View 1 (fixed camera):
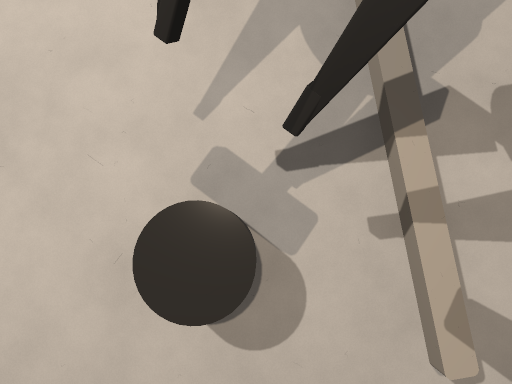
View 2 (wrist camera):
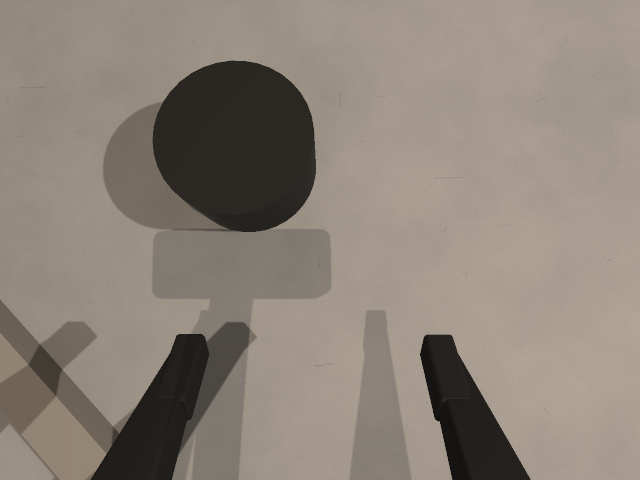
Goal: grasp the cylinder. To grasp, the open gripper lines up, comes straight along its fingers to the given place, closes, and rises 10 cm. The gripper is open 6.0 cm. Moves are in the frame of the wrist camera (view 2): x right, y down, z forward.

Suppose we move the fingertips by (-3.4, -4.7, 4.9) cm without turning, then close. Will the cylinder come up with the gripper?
No.
